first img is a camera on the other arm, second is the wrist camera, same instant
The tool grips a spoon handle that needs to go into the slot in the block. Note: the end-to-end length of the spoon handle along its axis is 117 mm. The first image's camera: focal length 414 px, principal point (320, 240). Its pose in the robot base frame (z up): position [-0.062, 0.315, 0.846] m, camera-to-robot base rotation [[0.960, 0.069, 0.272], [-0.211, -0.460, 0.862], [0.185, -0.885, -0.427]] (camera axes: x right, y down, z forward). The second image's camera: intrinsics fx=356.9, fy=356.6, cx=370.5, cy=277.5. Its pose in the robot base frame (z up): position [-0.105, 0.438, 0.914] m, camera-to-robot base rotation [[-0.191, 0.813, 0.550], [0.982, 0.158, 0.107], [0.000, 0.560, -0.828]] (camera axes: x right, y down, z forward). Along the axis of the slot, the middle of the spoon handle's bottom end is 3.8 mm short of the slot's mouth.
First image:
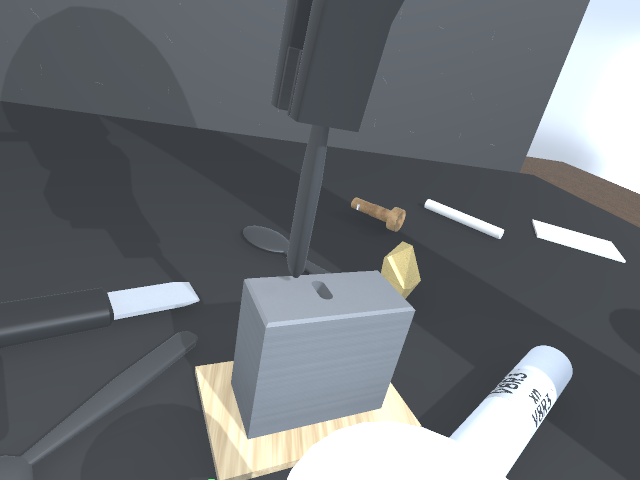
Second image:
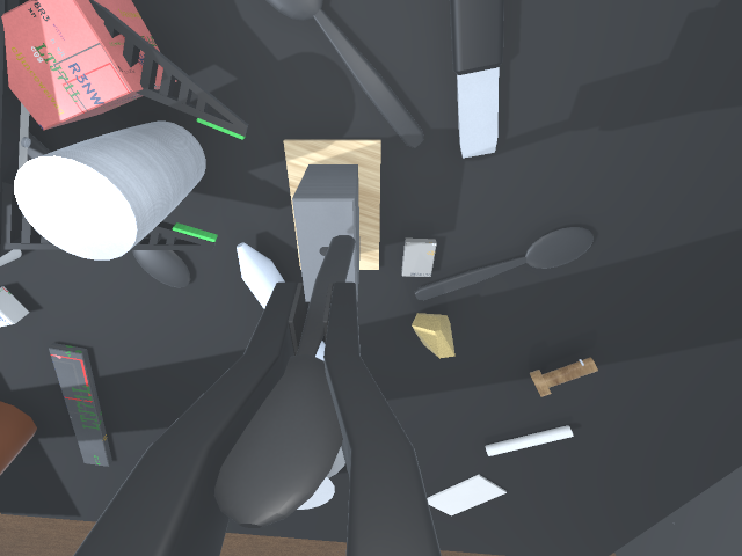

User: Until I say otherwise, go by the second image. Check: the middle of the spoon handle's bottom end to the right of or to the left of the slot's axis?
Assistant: Right
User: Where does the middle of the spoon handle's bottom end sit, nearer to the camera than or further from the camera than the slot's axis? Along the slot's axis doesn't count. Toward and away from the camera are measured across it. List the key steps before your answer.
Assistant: The second image: leading end at (344, 237), slot at (332, 251)
The first image: leading end at (293, 272), slot at (322, 289)
Let g be the gap along the axis, d the offset away from the second image's camera, and s the offset to the right in the second image
s ≈ 4.8 mm
In the second image it looks -7.1 mm out along the axis: 0.51 g + 0.86 d - 0.02 s = -7.1
In the first image it looks 3.8 mm out along the axis: 0.85 g + 0.18 d + 0.5 s = 3.8
Solving: g = 3.9 mm, d = -10.4 mm
Answer: Nearer
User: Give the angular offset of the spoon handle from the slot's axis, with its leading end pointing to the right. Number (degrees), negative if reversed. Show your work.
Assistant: Leading end at (344, 237)
50 mm back along its center line: (323, 302)
If it were straight, that would be at (335, 307)
The difference has a component of 12.8 px to the left
At about 3.0 px/mm, that's 12.8 / 3.0 = 4.3 mm
Its tail end leans asin(4.3 / 50) = 5° that way, so its leading end points to the right
Answer: 5
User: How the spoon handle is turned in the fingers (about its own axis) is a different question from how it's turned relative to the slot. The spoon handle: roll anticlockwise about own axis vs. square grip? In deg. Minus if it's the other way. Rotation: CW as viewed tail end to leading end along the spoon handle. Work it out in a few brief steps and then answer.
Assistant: Across its leading end, its midline runs from (337, 237) to (351, 237)
Square in the fingers, that would run from (337, 237) to (351, 237)
So it's rolled about 0°
Answer: 0
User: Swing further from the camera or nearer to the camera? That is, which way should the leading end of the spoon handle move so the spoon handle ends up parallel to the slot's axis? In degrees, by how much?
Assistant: 1° nearer
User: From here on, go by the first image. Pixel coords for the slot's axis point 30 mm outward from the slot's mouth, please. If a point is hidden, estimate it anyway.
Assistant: (338, 214)
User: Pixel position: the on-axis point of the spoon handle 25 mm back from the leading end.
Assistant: (304, 212)
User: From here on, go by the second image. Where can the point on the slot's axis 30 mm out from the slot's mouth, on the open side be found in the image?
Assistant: (325, 288)
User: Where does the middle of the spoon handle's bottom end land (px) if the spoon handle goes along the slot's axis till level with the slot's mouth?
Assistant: (345, 233)
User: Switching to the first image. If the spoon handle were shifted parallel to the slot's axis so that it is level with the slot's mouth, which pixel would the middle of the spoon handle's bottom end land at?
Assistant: (292, 281)
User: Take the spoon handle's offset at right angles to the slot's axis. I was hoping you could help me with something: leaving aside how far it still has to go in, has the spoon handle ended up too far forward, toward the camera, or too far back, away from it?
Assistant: back
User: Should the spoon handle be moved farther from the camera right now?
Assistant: No
